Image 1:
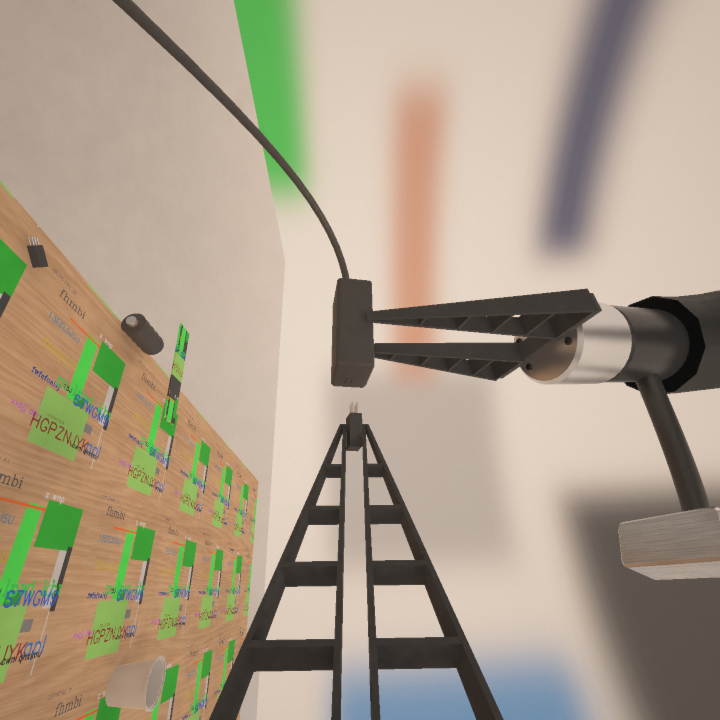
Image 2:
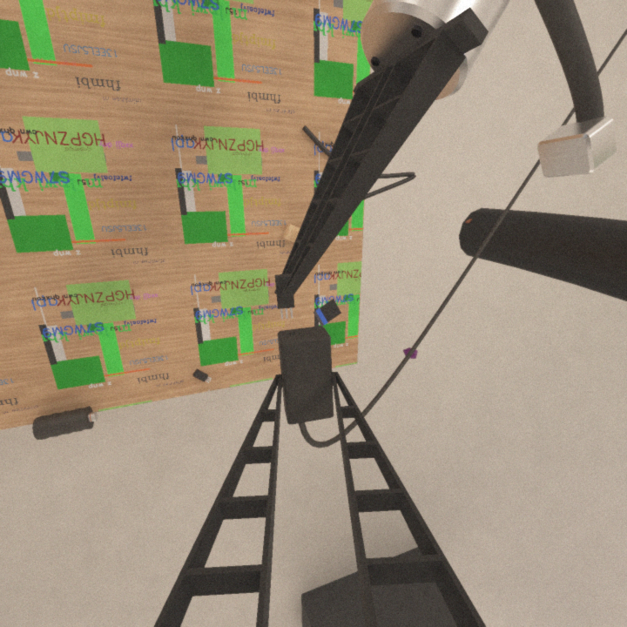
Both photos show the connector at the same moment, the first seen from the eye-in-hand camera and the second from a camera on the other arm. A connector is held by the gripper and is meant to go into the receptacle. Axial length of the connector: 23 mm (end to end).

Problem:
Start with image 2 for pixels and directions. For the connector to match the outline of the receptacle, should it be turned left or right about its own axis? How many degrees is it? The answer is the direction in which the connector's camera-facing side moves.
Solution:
Right, 4.9°
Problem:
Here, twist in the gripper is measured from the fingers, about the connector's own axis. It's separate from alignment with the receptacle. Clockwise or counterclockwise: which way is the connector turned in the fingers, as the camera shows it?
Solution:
clockwise
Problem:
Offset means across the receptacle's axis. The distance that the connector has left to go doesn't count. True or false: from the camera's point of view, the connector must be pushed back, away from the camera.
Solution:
True
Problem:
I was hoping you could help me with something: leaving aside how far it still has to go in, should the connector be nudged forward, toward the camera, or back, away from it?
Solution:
back
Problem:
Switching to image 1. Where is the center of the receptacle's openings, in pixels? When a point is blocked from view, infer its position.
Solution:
(348, 380)
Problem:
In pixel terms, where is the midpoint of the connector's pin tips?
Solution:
(353, 404)
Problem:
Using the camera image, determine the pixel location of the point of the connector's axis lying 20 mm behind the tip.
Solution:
(354, 443)
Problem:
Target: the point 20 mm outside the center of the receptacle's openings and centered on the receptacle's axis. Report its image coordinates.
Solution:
(348, 418)
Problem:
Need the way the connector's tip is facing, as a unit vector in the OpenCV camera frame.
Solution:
[-0.01, -0.88, 0.47]
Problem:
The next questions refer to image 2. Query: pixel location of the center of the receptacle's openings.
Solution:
(294, 333)
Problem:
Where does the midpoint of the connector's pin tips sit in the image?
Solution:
(286, 317)
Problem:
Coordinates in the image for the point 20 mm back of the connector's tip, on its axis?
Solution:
(283, 280)
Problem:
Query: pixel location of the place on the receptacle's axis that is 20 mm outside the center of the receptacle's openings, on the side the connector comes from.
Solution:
(291, 298)
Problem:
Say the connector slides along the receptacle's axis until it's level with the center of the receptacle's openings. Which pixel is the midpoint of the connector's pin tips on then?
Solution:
(288, 336)
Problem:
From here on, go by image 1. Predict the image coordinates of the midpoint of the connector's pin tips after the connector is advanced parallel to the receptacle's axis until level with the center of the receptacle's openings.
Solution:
(353, 384)
